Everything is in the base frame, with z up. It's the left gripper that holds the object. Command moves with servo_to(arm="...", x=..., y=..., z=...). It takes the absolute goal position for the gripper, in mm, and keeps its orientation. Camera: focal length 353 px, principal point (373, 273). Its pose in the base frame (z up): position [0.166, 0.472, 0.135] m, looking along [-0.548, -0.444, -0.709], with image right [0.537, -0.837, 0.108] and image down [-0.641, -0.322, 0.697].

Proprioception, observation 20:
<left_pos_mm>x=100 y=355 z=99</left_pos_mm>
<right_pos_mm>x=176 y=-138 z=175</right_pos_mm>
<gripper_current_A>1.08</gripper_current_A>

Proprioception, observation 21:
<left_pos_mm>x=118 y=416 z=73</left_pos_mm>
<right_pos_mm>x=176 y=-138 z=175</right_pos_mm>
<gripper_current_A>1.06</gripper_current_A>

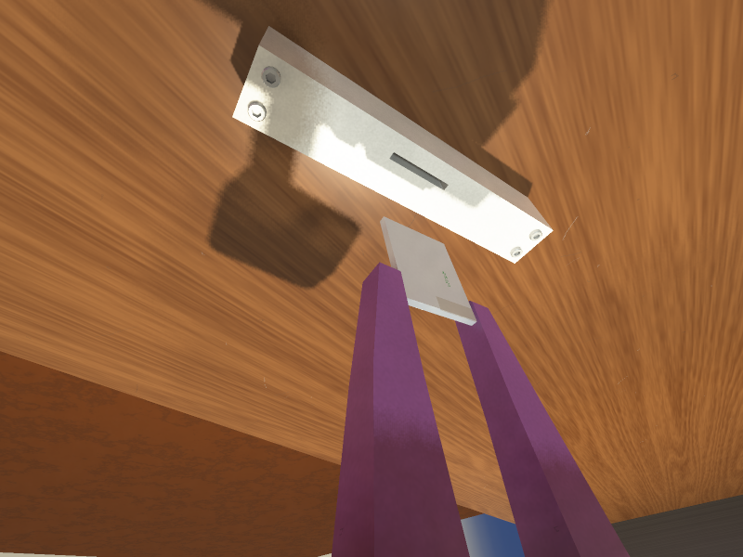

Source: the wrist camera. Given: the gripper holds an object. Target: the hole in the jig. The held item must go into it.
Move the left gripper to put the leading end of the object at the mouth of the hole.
servo_to(arm="left", x=128, y=415, z=49)
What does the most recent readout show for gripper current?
1.06 A
